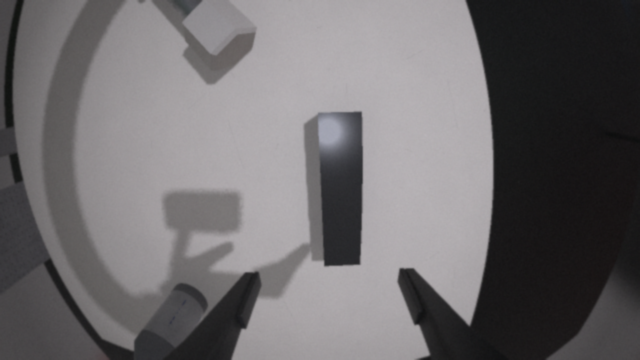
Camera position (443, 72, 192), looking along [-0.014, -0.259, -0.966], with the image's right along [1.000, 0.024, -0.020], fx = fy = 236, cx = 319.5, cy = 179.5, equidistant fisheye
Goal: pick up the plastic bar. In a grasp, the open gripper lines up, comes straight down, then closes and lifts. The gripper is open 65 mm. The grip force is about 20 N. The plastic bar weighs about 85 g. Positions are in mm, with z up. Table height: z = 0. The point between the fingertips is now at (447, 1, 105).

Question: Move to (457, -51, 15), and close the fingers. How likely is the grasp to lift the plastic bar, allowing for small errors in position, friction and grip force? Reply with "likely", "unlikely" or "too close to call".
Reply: too close to call
